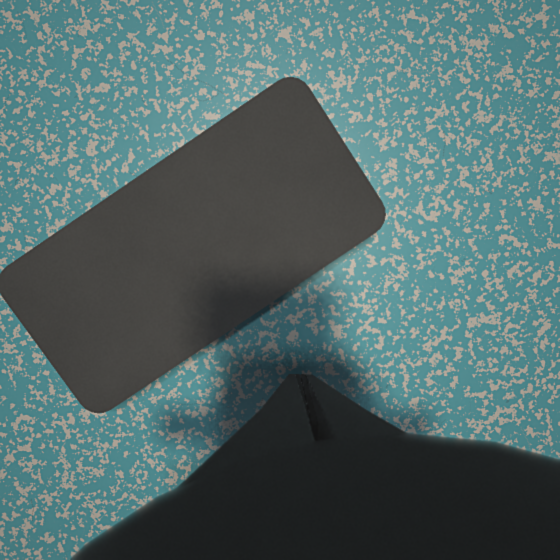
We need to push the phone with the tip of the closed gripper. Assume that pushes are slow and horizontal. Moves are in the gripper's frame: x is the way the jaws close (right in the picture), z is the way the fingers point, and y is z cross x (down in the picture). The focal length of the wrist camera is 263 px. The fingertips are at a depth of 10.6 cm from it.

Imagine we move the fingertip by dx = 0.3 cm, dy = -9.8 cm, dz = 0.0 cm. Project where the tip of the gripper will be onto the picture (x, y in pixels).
(313, 141)

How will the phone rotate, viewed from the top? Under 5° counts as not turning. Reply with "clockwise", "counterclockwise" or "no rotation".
counterclockwise

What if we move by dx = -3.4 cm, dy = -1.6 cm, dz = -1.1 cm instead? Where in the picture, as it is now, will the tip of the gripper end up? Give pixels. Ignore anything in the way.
(208, 361)
